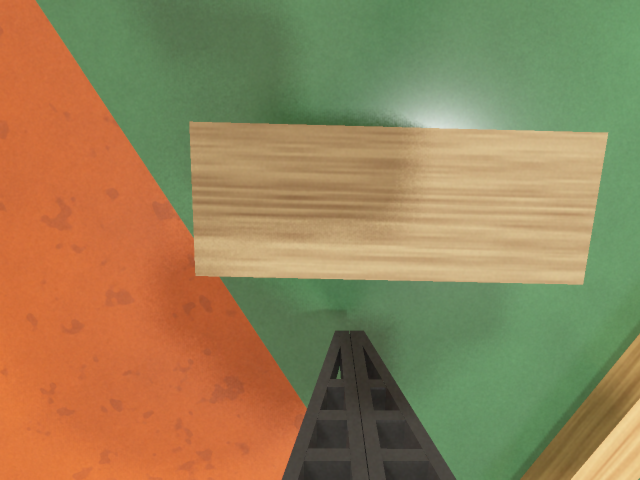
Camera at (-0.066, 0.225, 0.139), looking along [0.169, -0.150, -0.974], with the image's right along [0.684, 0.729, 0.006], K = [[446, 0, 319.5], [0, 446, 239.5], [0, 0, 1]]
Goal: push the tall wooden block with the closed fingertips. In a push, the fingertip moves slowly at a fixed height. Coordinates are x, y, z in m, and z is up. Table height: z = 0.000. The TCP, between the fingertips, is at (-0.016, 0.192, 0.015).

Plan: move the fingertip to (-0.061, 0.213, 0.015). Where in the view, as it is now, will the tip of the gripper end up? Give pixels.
(297, 180)

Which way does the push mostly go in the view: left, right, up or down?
up

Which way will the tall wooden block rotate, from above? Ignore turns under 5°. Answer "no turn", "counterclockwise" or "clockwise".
clockwise

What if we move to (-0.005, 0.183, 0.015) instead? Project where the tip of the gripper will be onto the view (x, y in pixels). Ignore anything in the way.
(353, 383)

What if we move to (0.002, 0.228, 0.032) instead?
(504, 326)

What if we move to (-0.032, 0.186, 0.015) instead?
(298, 316)

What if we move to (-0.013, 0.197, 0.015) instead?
(368, 335)
